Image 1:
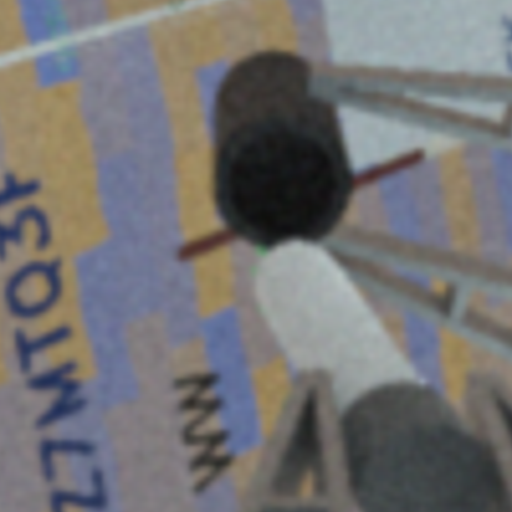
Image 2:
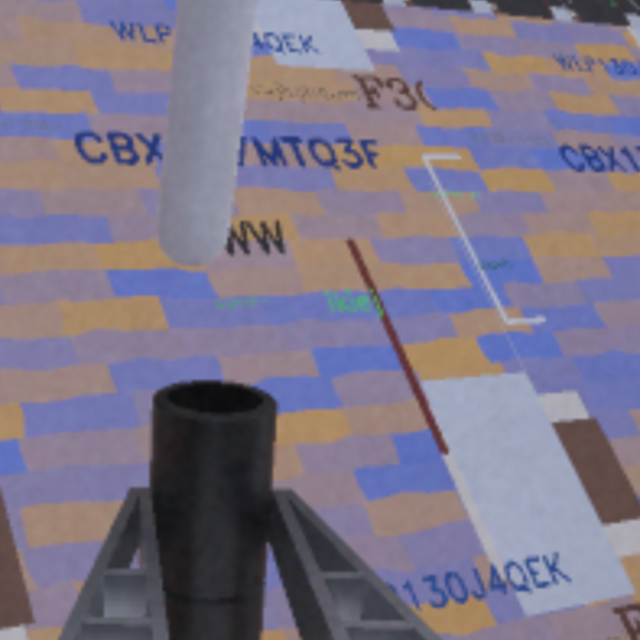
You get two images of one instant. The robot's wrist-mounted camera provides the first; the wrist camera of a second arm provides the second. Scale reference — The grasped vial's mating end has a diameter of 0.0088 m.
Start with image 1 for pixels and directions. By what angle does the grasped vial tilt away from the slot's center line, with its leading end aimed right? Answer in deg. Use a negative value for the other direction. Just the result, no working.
-9

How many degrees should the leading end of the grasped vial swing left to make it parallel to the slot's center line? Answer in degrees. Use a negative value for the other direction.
-9

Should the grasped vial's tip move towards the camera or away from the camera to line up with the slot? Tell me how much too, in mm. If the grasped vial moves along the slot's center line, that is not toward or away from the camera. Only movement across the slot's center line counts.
Towards, 4.4 mm

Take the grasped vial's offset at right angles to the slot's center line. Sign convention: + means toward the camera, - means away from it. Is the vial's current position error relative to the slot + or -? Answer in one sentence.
The error is -.

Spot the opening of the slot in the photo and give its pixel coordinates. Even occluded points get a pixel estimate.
(282, 184)

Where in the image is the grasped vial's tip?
(289, 271)

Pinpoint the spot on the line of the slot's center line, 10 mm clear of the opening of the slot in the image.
(285, 210)

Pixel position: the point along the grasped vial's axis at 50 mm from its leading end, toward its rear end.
(416, 472)

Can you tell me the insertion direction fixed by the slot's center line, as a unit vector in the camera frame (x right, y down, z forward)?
[0.01, -0.31, 0.95]

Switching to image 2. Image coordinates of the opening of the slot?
(214, 398)

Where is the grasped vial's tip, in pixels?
(188, 264)

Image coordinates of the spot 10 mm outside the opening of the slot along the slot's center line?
(218, 322)

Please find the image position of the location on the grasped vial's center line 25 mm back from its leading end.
(211, 54)

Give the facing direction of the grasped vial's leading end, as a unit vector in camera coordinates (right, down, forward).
[-0.07, 0.89, 0.44]

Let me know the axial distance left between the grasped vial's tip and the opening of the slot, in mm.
17.6 mm

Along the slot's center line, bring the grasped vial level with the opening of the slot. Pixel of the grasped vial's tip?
(183, 400)

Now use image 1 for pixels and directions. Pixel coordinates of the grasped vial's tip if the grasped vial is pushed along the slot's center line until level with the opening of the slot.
(284, 221)
